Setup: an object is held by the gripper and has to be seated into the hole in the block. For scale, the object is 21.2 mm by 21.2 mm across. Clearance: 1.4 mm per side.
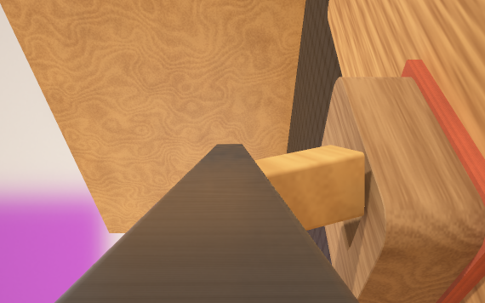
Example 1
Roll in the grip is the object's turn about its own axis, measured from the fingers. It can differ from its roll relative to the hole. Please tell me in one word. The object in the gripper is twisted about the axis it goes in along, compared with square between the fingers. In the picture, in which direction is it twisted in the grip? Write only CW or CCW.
CCW

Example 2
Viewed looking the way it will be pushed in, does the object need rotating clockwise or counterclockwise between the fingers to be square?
clockwise

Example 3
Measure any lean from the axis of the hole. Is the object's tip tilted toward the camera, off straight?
No.

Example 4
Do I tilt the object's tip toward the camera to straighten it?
Yes.

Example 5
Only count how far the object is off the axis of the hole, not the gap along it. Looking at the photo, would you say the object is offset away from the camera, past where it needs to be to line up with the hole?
No

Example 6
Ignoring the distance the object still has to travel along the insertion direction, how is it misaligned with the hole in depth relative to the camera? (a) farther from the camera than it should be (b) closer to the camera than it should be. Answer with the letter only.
b

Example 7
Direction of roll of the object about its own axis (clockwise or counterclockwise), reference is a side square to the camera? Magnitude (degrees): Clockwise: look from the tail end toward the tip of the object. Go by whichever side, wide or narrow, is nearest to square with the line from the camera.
Clockwise, 19°

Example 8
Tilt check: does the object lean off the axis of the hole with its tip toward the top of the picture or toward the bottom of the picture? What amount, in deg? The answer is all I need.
Up, 12°

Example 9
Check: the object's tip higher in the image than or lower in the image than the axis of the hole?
Higher

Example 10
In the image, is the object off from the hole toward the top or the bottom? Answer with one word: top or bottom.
top

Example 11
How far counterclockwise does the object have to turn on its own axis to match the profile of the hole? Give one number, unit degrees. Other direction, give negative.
-29

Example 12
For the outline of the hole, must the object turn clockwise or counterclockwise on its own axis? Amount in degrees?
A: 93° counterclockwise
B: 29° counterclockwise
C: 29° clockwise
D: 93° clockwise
C
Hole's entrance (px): (348, 207)
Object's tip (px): (345, 179)
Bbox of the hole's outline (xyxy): [337, 163, 363, 251]
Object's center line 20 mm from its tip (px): (293, 191)
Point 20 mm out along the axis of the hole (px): (297, 208)
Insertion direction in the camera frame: [1.00, -0.01, 0.01]
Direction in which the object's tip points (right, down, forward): [0.94, -0.24, 0.25]
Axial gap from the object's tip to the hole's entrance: 5.8 mm
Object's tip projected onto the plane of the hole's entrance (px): (362, 179)
